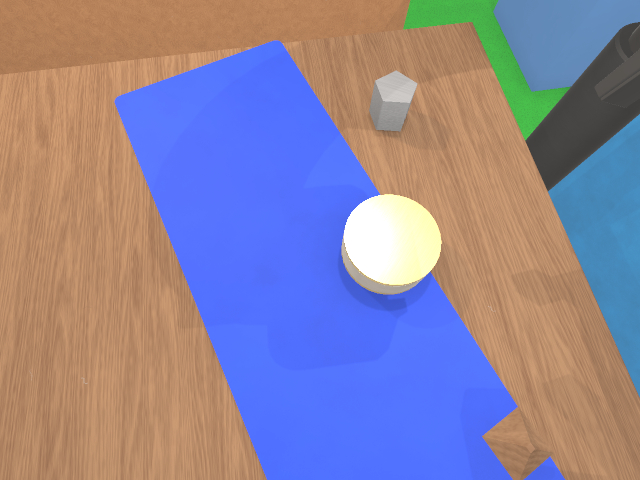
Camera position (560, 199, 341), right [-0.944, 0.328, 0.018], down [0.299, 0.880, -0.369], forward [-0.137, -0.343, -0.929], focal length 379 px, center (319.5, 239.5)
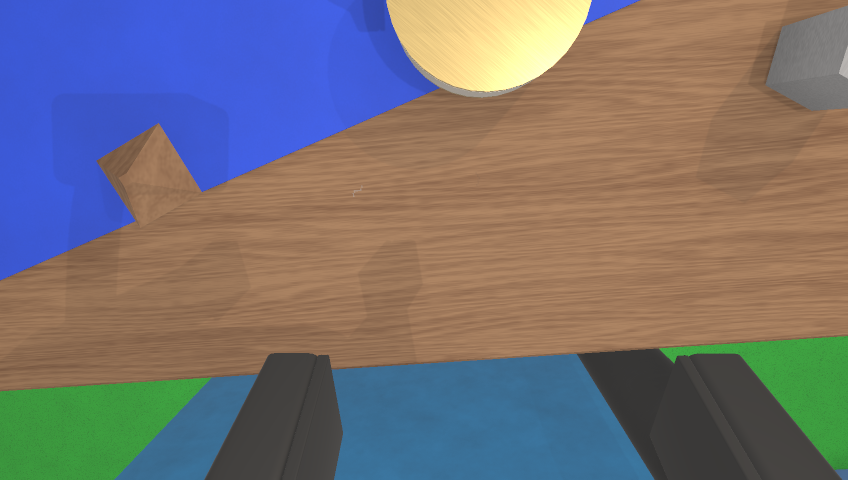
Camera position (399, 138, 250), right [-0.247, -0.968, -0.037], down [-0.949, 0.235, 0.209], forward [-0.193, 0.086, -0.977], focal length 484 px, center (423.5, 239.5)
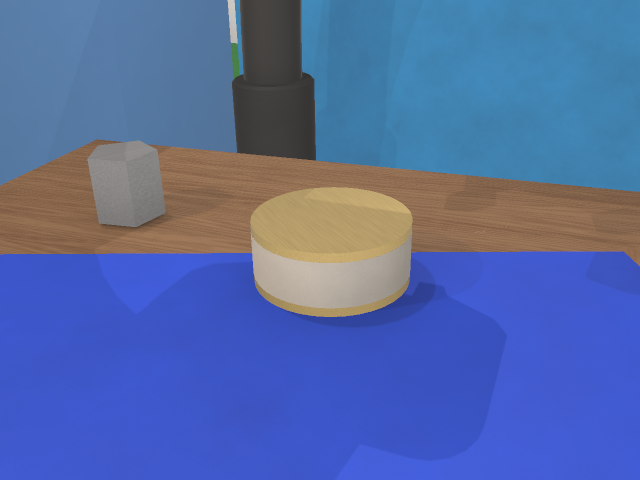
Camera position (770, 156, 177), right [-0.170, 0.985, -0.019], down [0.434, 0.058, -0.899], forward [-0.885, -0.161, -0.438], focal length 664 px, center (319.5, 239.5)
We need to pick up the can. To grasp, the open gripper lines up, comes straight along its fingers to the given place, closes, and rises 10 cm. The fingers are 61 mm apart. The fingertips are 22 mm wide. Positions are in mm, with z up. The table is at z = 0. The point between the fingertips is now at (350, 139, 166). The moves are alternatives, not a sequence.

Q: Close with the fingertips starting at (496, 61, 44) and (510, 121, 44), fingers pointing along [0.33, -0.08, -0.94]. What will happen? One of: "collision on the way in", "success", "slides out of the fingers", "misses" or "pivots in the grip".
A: misses

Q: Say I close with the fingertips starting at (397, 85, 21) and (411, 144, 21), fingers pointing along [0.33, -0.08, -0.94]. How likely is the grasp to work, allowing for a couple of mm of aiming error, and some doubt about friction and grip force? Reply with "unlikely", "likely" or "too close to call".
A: unlikely
